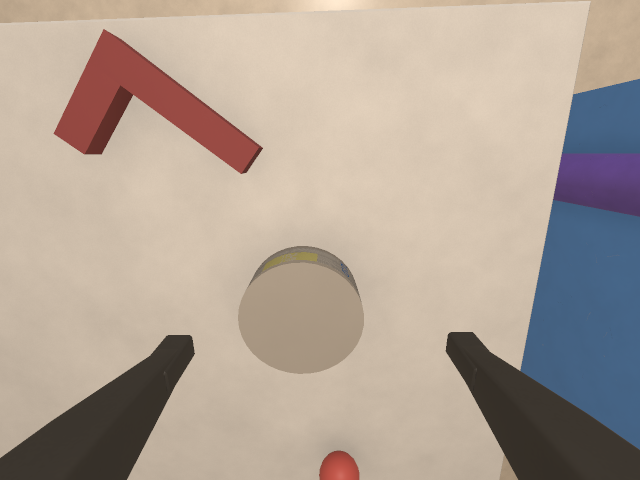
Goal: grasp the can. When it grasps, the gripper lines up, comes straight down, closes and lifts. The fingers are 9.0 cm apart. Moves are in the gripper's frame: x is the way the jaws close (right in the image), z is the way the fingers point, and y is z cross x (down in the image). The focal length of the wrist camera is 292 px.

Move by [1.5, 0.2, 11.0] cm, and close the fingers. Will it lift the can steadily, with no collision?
No

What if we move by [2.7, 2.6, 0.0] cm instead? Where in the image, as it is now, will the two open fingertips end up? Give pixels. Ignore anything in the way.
[273, 401] and [508, 399]

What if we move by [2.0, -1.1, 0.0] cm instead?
[247, 317] and [507, 314]

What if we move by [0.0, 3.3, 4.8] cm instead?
[238, 341] and [402, 339]

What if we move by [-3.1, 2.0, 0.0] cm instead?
[118, 391] and [358, 388]

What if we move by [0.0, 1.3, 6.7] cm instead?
[243, 292] and [395, 290]

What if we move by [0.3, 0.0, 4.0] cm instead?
[234, 293] and [418, 291]

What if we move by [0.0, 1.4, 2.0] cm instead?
[217, 344] and [423, 342]

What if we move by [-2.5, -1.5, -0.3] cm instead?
[107, 312] and [380, 309]
